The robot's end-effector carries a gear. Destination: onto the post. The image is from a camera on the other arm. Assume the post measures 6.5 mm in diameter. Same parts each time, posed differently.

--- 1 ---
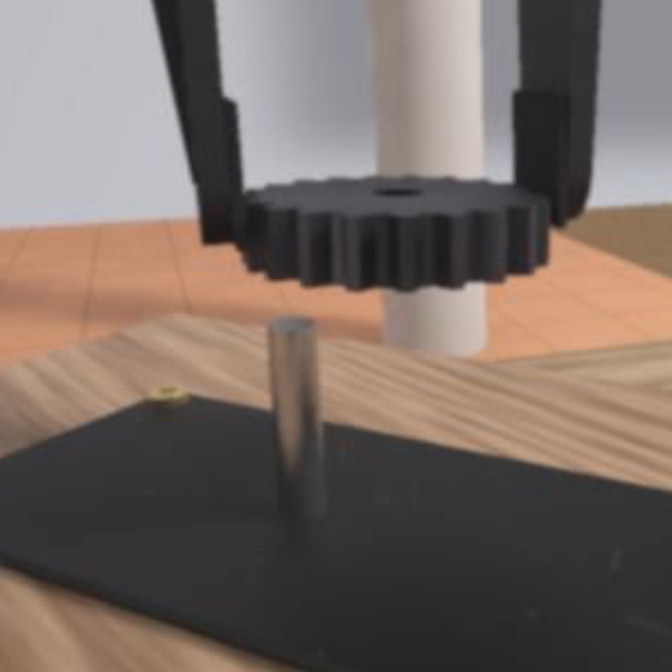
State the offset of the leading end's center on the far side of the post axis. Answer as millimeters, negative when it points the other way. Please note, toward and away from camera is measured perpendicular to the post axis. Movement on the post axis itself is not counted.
9
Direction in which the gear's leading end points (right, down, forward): [-0.01, 0.97, 0.24]

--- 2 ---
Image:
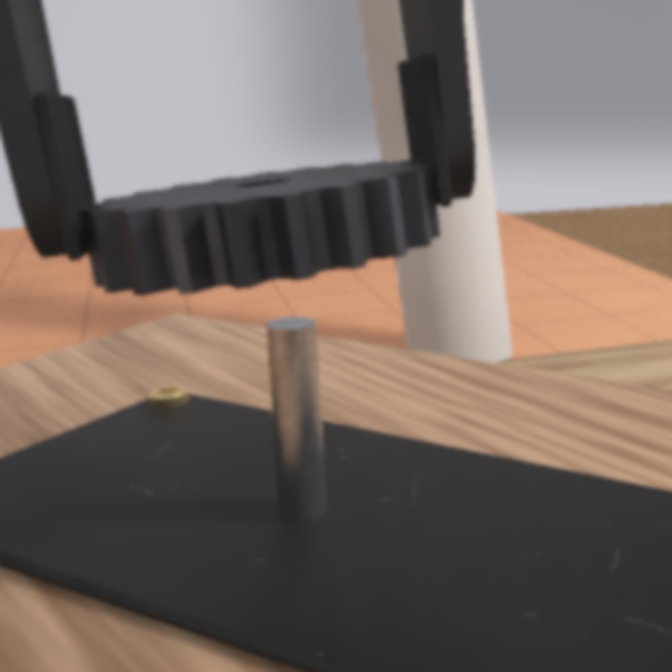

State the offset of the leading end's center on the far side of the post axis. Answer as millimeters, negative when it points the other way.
0
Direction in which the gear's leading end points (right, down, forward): [0.11, 0.97, 0.22]

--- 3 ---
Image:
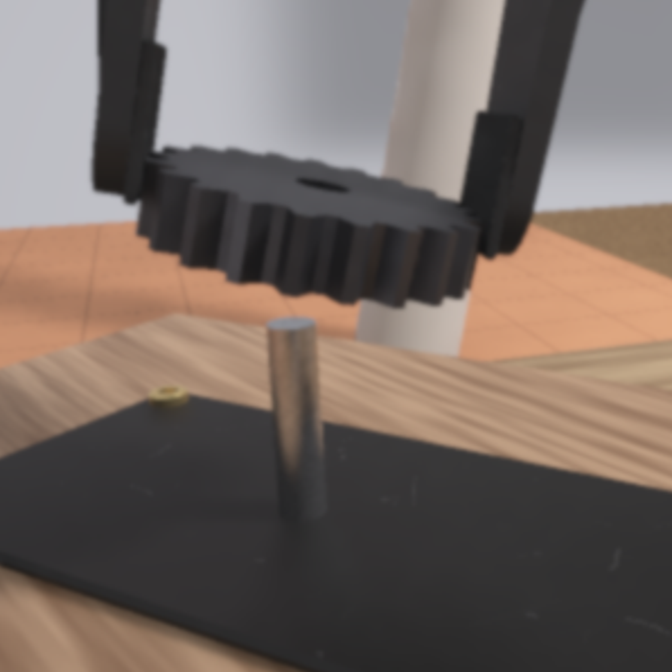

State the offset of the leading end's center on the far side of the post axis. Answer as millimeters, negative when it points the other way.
1
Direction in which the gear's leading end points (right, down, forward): [-0.23, 0.95, 0.23]
